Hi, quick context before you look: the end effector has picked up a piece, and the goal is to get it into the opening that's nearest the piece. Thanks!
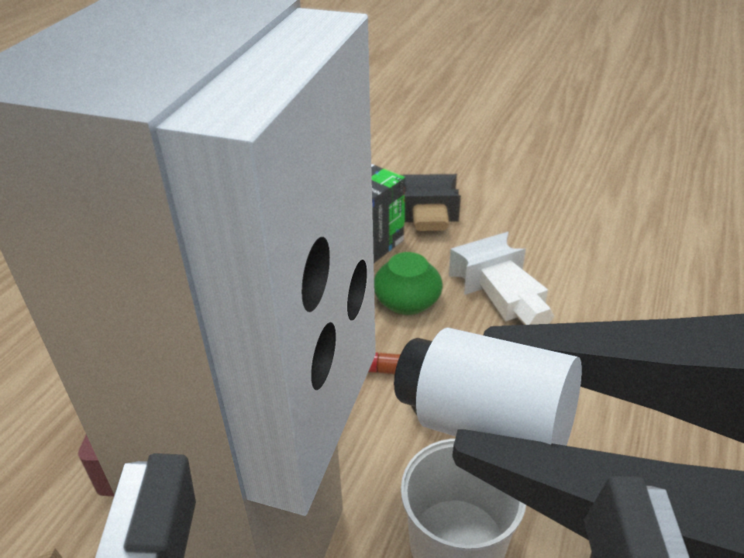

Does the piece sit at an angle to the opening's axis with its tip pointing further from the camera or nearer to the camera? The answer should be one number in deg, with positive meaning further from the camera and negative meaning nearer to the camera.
13
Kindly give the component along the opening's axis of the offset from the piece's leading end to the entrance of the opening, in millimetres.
21.2 mm
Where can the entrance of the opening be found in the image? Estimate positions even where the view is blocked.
(324, 356)
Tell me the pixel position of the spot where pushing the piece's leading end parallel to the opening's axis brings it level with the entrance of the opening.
(332, 353)
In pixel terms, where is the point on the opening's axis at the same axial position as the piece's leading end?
(403, 373)
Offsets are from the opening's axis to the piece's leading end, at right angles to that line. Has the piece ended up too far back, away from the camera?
Yes
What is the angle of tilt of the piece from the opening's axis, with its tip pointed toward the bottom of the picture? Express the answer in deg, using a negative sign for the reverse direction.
-2
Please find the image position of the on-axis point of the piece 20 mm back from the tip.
(480, 388)
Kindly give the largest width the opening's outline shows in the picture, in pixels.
69 px
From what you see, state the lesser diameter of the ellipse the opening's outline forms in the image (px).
20 px
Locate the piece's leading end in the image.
(408, 369)
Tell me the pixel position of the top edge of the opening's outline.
(331, 322)
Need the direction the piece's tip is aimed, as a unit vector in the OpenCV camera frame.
[-0.87, -0.18, 0.46]
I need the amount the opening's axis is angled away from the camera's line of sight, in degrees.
73°
